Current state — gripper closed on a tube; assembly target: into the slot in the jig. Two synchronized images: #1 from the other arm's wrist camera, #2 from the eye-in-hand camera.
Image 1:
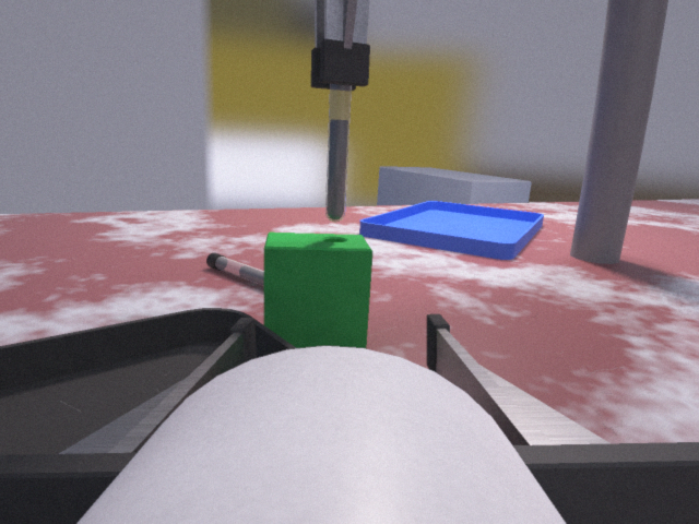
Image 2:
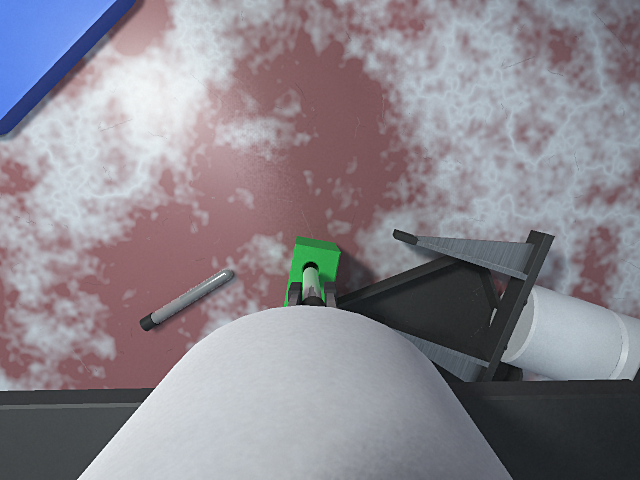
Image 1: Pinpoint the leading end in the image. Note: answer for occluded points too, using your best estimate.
(334, 221)
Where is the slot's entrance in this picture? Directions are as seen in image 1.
(334, 239)
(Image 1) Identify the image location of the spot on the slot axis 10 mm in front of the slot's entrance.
(335, 217)
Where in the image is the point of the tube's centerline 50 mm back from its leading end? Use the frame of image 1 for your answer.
(339, 103)
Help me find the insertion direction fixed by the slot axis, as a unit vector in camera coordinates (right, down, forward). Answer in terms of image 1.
[-0.05, 0.96, 0.27]
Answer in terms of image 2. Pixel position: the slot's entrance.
(310, 270)
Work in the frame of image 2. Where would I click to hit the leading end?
(310, 273)
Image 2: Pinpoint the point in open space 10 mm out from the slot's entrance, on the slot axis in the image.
(311, 273)
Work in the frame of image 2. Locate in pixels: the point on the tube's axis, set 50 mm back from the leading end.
(312, 295)
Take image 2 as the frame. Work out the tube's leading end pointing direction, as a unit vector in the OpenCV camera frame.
[-0.04, -0.12, 0.99]
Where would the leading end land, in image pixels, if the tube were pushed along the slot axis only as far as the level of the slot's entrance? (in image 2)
(310, 270)
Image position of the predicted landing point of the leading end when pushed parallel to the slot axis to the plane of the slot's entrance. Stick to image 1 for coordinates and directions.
(334, 239)
